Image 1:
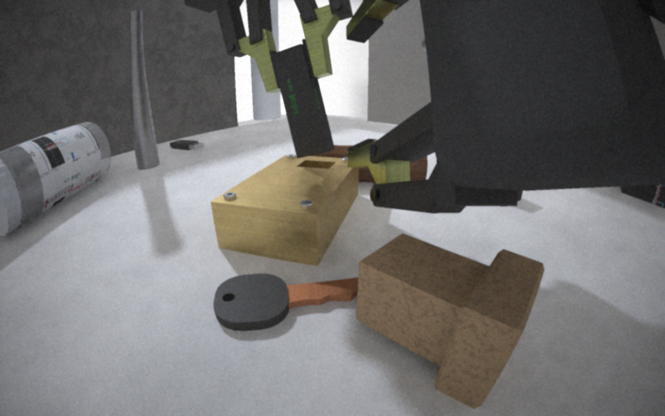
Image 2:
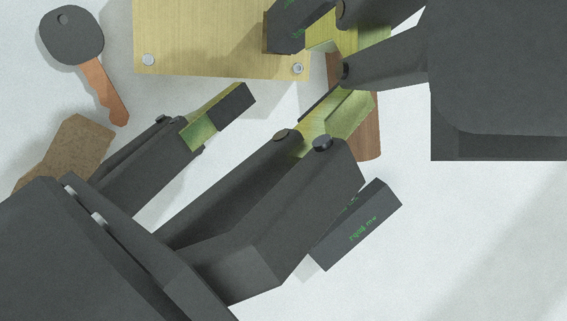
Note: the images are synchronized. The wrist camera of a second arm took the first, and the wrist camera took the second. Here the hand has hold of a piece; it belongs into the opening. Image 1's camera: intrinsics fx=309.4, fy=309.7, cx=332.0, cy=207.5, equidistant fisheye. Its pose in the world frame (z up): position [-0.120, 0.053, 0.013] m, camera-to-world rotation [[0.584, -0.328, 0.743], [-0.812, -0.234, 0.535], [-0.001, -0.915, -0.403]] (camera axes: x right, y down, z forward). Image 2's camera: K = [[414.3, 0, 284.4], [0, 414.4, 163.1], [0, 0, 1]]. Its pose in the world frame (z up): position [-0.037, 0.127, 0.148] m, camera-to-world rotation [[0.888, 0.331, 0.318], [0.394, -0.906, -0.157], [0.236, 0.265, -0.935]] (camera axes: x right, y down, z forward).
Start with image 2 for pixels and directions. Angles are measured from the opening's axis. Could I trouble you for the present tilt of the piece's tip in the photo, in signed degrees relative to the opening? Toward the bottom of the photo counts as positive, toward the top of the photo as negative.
+15°
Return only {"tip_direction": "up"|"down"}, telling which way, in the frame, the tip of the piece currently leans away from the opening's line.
{"tip_direction": "down"}
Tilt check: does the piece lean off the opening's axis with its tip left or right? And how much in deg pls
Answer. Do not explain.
Left, 7°
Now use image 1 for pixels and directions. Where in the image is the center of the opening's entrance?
(316, 164)
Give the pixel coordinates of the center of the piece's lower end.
(316, 153)
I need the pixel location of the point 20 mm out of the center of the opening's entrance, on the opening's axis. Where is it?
(315, 125)
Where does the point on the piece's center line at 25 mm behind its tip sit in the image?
(304, 105)
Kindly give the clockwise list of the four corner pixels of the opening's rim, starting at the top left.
(296, 166), (305, 160), (335, 162), (328, 168)
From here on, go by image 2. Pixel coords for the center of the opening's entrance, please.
(277, 33)
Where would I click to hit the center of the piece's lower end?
(281, 33)
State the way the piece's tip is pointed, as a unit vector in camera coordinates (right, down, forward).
[-0.34, 0.00, 0.94]
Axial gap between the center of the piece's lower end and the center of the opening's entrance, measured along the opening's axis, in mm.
5.4 mm
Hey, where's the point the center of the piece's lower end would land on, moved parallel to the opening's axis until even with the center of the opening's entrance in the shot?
(278, 33)
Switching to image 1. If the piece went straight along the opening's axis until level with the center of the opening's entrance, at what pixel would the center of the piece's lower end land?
(316, 164)
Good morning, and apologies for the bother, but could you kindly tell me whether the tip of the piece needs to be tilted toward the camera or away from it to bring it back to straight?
Away
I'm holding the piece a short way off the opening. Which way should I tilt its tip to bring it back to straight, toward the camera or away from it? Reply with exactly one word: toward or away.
away
